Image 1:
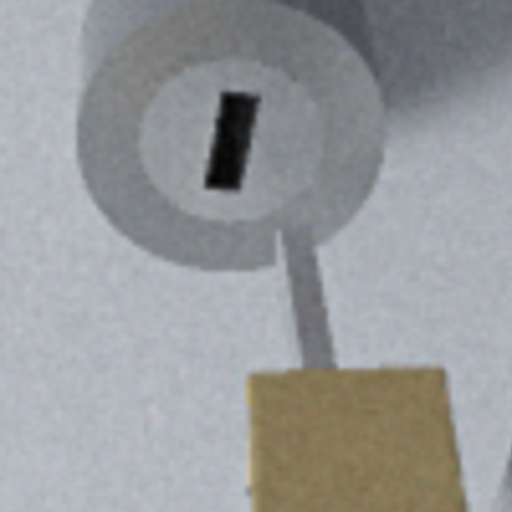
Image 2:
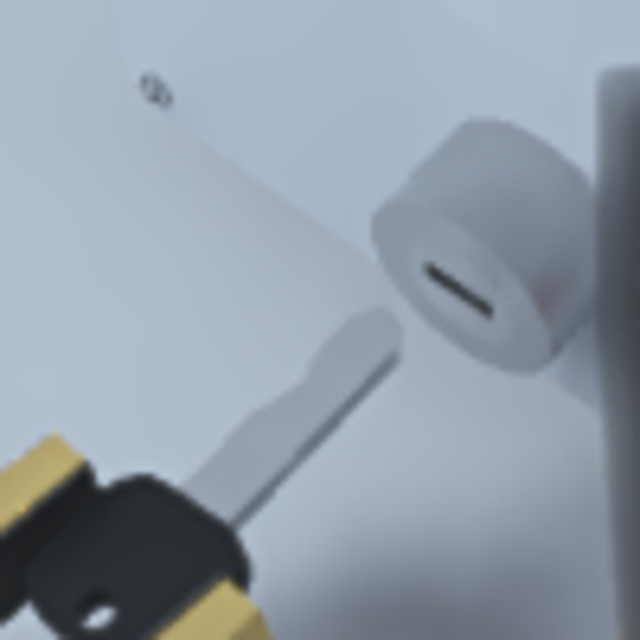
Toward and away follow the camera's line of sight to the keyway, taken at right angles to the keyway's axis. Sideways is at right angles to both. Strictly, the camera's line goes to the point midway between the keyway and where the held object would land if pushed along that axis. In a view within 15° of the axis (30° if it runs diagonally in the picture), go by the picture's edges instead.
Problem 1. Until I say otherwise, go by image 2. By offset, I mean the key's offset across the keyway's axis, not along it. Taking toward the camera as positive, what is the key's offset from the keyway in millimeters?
-7.1 mm
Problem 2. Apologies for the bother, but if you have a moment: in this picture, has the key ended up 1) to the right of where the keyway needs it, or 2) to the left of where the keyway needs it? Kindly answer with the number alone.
2
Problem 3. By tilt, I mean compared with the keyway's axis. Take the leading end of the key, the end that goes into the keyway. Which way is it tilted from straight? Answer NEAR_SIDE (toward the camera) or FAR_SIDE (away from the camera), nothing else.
NEAR_SIDE
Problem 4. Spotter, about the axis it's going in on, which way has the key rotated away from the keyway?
Counterclockwise
